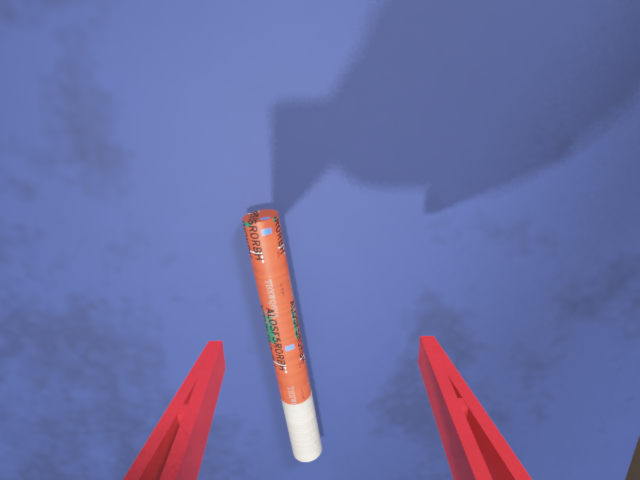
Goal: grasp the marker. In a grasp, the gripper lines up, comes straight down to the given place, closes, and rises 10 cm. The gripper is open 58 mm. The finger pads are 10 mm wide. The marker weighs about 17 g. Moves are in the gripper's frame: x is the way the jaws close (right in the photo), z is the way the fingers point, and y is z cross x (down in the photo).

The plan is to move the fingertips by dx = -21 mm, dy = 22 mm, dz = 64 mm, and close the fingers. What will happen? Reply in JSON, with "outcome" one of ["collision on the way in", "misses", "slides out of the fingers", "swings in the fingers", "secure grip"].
{"outcome": "misses"}
